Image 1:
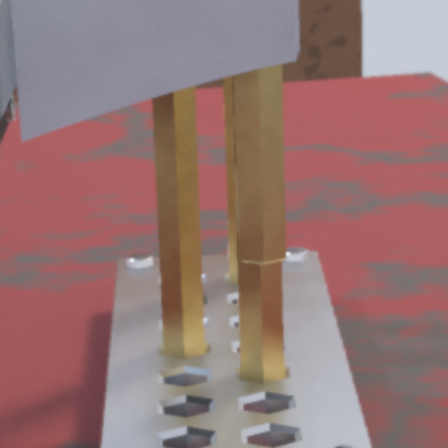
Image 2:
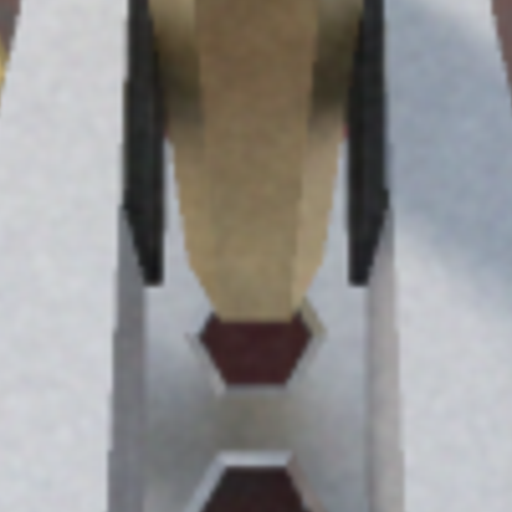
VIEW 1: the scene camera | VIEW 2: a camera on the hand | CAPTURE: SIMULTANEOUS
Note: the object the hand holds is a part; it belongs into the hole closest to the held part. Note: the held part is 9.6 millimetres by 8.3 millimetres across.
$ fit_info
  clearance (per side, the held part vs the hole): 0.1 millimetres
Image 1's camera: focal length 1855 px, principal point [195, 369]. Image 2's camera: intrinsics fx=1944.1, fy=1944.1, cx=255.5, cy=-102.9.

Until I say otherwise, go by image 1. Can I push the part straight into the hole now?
Yes. It's lined up and straight, so push it straight in.
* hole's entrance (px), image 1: [266, 402]
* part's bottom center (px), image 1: [262, 258]
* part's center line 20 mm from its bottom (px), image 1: [259, 148]
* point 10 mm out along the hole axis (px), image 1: [265, 351]
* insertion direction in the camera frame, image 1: [0.04, 0.94, 0.33]
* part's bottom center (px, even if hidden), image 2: [255, 263]
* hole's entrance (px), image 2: [255, 333]
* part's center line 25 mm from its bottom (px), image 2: [255, 173]
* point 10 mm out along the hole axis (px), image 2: [255, 310]
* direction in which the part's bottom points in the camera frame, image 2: [0.00, 0.39, 0.92]
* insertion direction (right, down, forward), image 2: [0.00, 0.39, 0.92]
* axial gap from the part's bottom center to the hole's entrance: 28 mm
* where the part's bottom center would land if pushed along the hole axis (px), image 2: [255, 333]
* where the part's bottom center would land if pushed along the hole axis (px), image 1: [266, 402]
